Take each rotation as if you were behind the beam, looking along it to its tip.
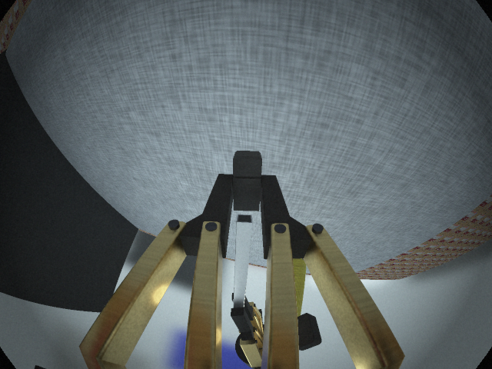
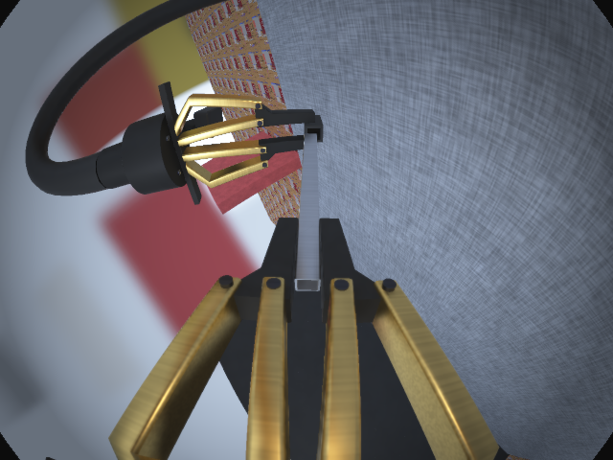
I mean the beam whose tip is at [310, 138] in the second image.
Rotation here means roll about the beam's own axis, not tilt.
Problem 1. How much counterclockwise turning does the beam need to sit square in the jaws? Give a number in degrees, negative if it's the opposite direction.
0
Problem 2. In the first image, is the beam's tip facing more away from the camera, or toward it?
Toward
